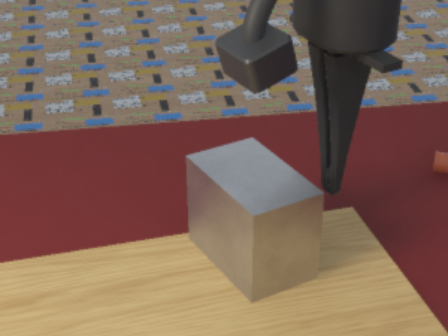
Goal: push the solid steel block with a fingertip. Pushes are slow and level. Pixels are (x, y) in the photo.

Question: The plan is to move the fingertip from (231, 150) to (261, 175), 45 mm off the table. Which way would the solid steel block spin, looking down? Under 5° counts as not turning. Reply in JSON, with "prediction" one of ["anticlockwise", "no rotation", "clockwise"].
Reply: {"prediction": "clockwise"}
